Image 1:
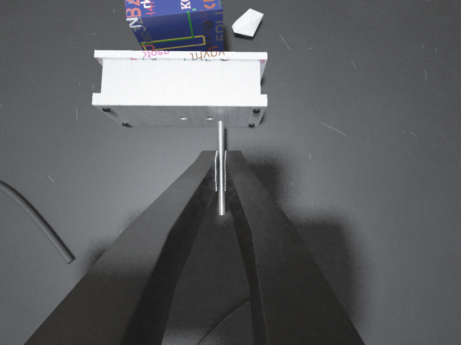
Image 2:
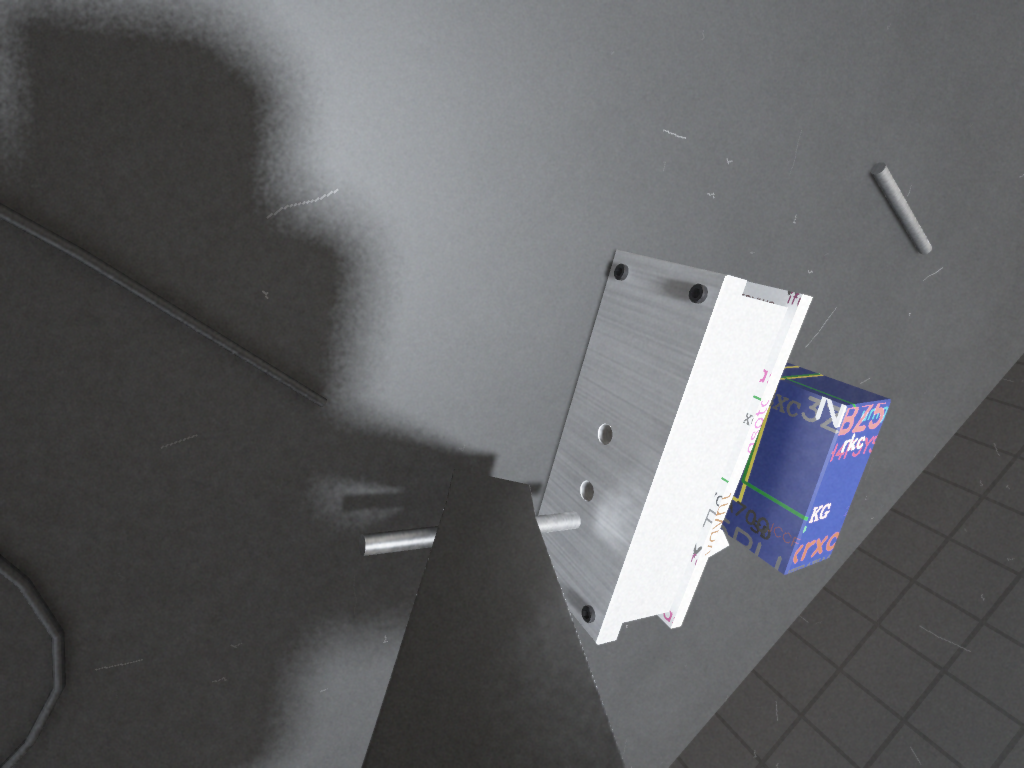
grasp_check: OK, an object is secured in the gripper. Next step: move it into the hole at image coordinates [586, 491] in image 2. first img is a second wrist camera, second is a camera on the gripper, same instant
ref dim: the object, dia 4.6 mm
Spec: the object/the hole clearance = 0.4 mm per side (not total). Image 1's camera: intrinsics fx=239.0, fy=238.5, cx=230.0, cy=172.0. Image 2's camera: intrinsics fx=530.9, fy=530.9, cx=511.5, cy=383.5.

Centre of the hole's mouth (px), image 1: (209, 118)
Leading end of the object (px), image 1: (220, 122)
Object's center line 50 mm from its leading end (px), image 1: (221, 199)
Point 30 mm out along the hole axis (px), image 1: (209, 162)
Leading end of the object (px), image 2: (575, 520)
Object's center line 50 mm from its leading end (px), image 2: (403, 540)
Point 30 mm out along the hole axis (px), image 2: (495, 495)
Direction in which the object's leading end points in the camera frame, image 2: [0.84, 0.05, 0.54]
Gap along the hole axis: 3.7 mm
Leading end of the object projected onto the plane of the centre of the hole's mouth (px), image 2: (585, 519)
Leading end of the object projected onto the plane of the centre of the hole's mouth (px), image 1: (220, 116)
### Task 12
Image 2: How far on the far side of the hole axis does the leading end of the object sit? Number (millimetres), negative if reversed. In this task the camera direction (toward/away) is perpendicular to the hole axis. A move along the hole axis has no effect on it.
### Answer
1.9
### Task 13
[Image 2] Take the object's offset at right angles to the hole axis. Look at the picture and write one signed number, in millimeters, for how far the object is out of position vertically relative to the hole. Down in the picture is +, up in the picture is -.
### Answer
+7.6 mm
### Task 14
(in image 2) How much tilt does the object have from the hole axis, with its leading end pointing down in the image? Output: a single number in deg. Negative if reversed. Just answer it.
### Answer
-1
